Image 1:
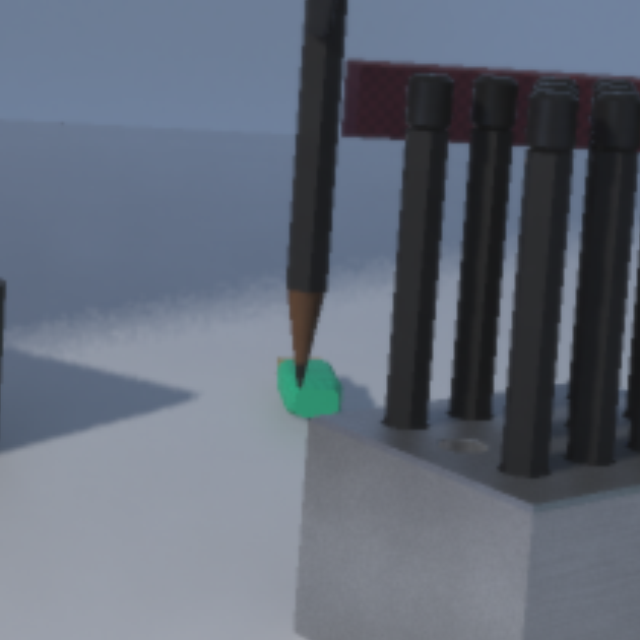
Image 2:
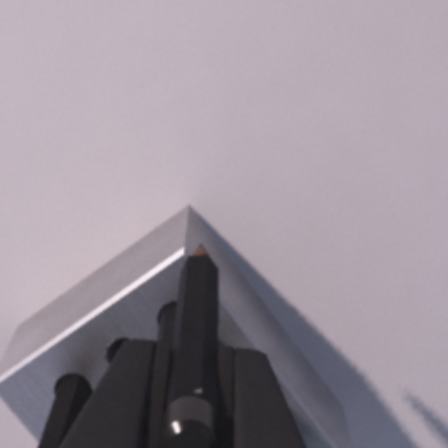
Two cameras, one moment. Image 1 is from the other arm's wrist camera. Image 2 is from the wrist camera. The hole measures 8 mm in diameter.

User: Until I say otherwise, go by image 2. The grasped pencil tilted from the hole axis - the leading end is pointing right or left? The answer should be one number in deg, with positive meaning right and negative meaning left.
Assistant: 0
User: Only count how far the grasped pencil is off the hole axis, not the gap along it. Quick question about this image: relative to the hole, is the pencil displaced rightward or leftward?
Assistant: It's displaced rightward.
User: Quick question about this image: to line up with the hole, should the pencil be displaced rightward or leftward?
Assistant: It should be displaced leftward.
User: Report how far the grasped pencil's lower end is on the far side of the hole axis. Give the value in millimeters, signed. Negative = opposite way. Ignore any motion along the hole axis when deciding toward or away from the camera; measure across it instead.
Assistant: -28.5
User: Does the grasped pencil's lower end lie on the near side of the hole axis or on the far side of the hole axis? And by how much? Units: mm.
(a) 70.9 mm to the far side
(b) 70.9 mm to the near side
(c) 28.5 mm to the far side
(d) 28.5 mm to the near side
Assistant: d
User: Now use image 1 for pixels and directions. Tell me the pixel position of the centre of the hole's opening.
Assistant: (462, 445)
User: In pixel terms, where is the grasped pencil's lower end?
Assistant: (299, 387)
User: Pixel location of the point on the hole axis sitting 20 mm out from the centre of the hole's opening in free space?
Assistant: (472, 321)
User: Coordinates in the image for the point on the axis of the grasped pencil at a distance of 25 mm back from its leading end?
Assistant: (309, 239)
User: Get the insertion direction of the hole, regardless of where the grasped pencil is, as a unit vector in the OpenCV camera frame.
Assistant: [-0.07, 0.99, 0.08]
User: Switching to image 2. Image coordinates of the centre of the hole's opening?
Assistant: (124, 355)
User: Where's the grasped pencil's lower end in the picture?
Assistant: (201, 245)
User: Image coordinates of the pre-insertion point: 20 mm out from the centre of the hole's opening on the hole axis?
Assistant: (115, 394)
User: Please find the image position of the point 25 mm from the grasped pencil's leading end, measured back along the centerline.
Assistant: (198, 284)
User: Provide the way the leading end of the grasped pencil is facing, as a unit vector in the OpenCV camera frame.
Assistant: [0.01, -0.26, 0.96]
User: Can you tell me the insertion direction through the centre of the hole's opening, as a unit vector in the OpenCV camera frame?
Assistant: [0.01, -0.26, 0.96]
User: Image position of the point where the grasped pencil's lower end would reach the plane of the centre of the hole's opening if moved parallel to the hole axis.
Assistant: (201, 240)
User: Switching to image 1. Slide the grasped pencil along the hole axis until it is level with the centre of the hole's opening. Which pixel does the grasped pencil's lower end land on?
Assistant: (298, 408)
